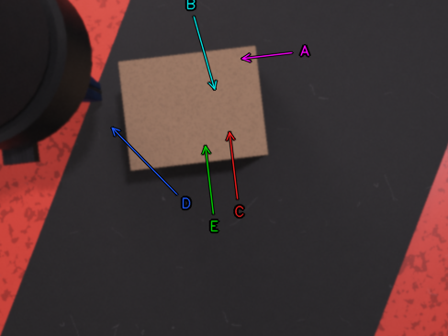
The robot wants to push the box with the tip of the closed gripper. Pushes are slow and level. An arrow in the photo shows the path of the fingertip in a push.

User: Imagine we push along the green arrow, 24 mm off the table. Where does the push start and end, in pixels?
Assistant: From (213, 213) to (205, 146)

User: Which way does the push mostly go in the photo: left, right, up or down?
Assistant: up

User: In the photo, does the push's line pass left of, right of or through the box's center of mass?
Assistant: Through it

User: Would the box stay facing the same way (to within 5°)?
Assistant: Yes.
